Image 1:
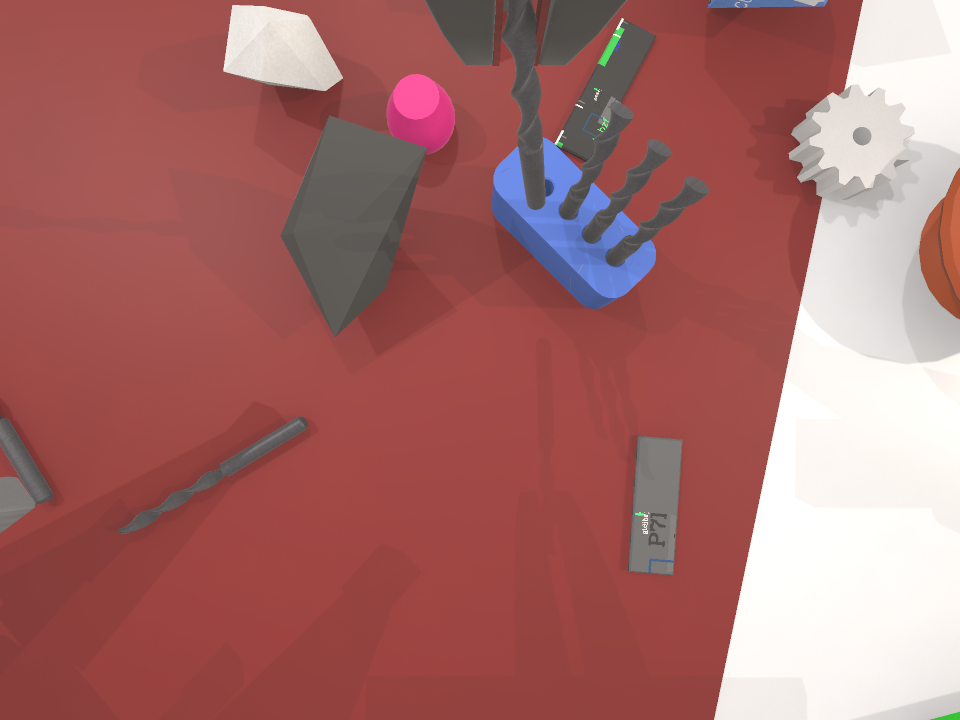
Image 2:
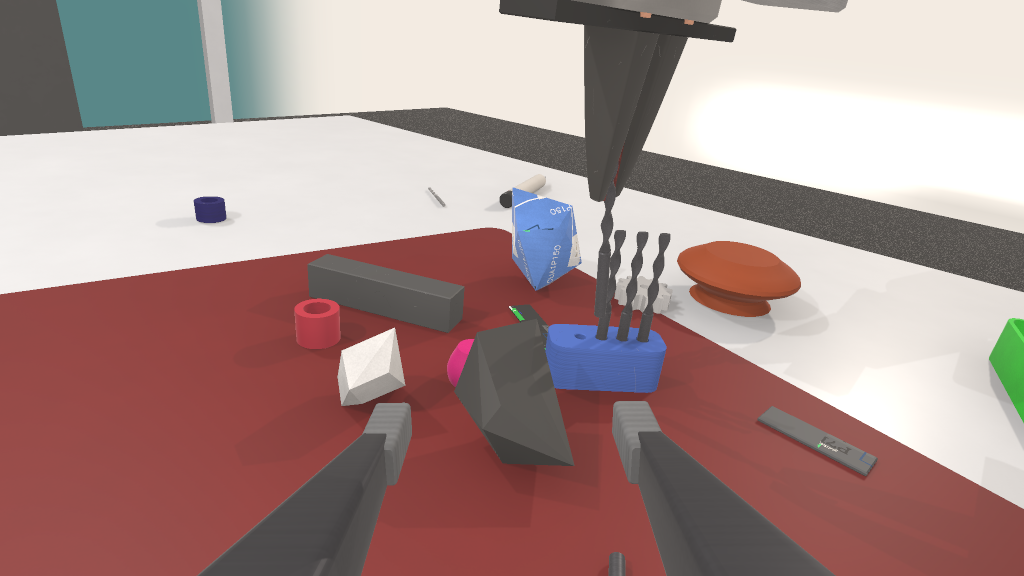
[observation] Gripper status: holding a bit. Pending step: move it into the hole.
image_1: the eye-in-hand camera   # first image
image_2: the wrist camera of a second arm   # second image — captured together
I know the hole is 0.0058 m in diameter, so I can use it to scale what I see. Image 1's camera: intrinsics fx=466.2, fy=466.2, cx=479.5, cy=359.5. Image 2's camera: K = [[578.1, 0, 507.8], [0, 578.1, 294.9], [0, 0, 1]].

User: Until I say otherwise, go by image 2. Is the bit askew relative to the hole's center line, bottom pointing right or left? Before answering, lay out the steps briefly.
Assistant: Bottom at (599, 315)
50 mm back along its center line: (607, 219)
If it were straight, that would be at (617, 215)
The difference has a component of 9.5 px left
At about 2.3 px/mm, that's 9.5 / 2.3 = 4.1 mm
Its rear end leans asin(4.1 / 50) = 5° that way, so its bottom points right
Answer: right
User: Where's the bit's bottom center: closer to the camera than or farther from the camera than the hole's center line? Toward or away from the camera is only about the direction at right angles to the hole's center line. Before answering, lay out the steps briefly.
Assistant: Image 2: bottom at (599, 315), hole at (580, 336)
Image 1: bottom at (536, 201), hole at (545, 187)
Let g be the gap along the axis, d the offset away from image 2's camera, and s the offset to the right in image 2
s ≈ 7.6 mm
In image 2 it looks 11.4 mm out along the axis: 0.88 g + 0.47 d - 0.01 s = 11.4
In image 1 it looks -1.2 mm across the axis (right is positive): 0.66 d + 0.75 s = -1.2
Solving: g = 18.6 mm, d = -10.5 mm
Answer: closer
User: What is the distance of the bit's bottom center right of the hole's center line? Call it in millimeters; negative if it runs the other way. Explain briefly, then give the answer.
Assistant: Bottom at (599, 315), hole at (580, 336)
Gap along the axis ≈ 18.5 mm
Pushed straight in, it lands at (593, 348)
Its miss has a component of 15.2 px right
Scale that way ≈ 2.0 px/mm
Offset = 15.2 / 2.0 = 7.6 mm
Answer: 7.6
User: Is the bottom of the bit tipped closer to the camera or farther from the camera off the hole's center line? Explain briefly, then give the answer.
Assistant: Bottom at (599, 315)
50 mm back along its center line: (607, 219)
If it were straight, that would be at (617, 215)
The difference has a component of 4.2 px closer to the camera
At about 0.64 px/mm, that's 4.2 / 0.64 = 6.6 mm
Its rear end leans asin(6.6 / 50) = 8° that way, so its bottom points farther from the camera
Answer: farther
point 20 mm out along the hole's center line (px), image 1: (555, 159)
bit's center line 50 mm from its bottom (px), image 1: (526, 98)
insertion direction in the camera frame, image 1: [0.00, 0.03, 1.00]
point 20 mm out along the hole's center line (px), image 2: (586, 301)
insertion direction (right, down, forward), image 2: [-0.09, 0.90, 0.42]
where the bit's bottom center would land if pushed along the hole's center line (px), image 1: (529, 222)
